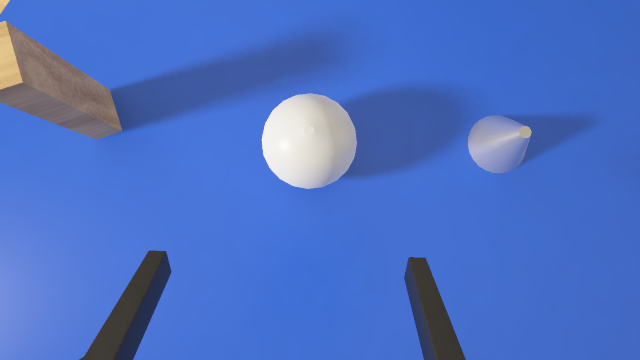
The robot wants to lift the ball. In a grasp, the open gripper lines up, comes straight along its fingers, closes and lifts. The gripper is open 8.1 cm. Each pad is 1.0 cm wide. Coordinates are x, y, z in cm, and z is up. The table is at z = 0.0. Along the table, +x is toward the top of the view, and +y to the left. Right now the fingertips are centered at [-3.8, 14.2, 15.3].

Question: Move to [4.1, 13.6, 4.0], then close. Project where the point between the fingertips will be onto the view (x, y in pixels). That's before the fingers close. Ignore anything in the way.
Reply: [308, 124]

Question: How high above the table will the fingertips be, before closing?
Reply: 4.0 cm

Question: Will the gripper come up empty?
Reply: No.
